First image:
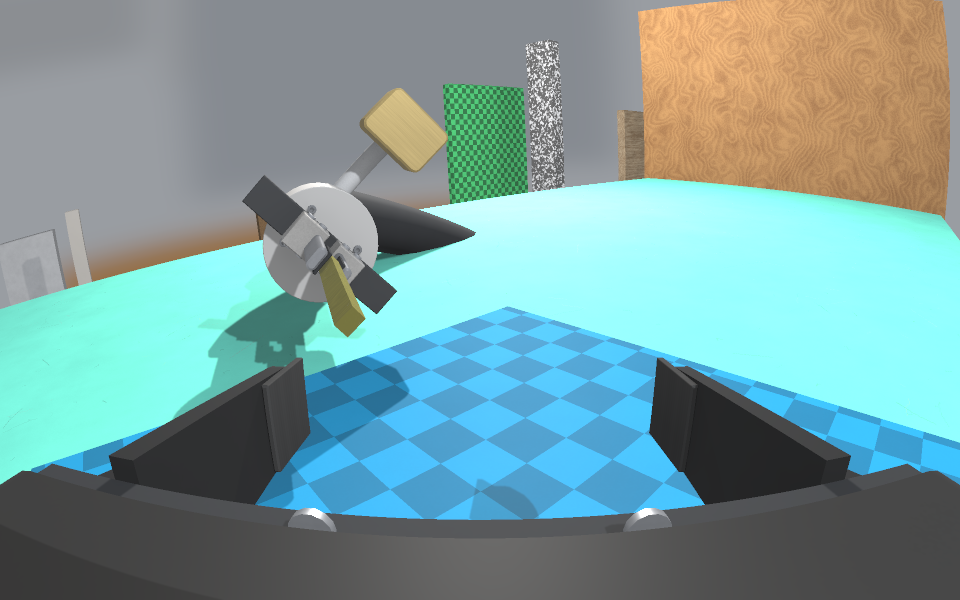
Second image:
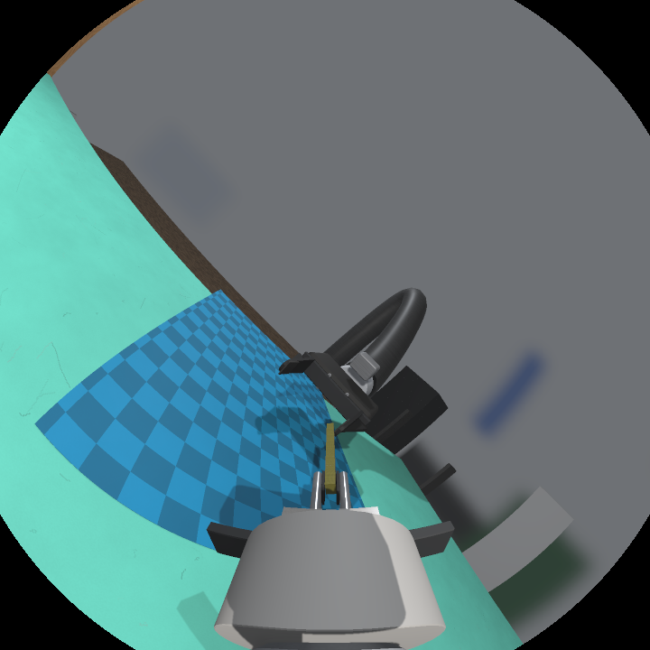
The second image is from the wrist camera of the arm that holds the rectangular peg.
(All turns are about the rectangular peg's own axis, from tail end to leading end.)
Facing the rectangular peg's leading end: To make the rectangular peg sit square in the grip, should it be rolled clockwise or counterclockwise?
counterclockwise
